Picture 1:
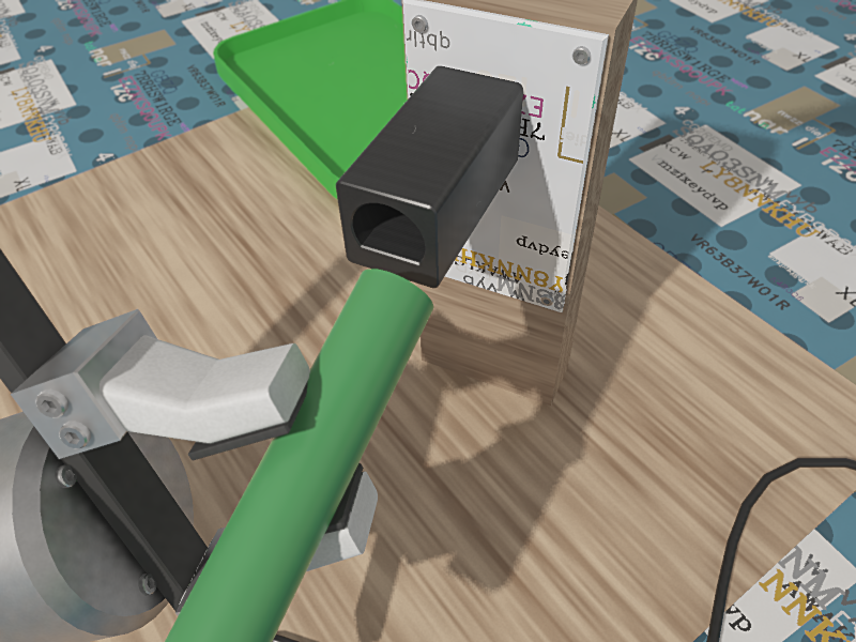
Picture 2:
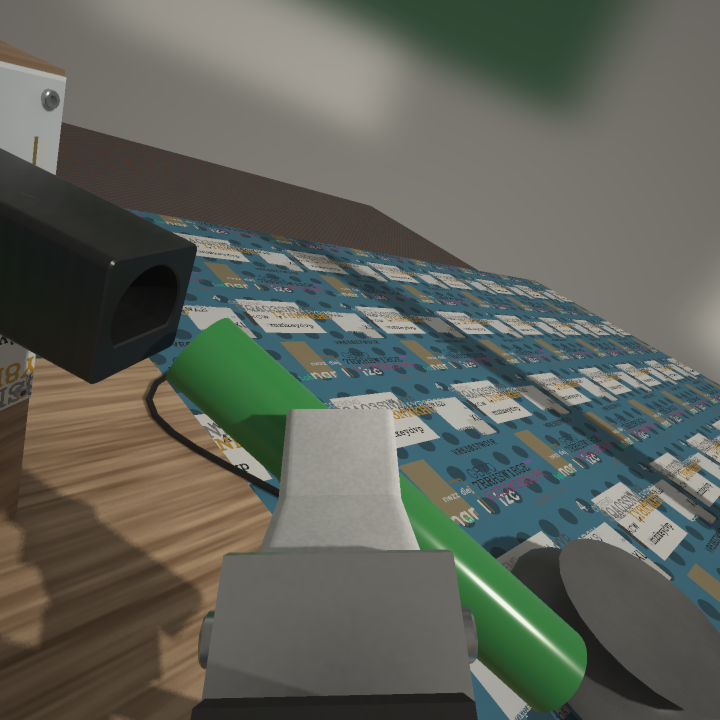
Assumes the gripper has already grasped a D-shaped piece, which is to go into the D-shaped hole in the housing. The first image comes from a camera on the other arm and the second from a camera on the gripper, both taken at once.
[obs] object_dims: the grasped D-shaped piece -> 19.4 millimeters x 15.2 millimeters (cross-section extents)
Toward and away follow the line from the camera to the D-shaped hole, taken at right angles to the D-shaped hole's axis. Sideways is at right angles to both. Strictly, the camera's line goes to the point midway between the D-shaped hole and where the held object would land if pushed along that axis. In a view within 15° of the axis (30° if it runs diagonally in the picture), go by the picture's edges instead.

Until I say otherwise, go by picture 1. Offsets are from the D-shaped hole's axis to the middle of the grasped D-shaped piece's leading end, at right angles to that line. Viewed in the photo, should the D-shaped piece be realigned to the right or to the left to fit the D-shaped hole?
Left
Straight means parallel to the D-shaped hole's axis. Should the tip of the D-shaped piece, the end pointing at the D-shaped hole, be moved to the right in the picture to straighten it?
Yes
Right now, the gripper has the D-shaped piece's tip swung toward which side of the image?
Left
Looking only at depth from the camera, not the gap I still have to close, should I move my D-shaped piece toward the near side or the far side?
Toward the near side.
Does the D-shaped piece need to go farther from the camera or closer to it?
Closer to the camera, by 3.0 mm.
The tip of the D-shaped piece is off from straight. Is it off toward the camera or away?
toward
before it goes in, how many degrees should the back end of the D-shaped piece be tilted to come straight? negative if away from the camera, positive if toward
+15°
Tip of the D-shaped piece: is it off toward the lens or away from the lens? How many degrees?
Toward the lens, 15°
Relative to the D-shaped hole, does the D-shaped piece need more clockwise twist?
No.
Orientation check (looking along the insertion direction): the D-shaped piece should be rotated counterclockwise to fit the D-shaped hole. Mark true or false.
True
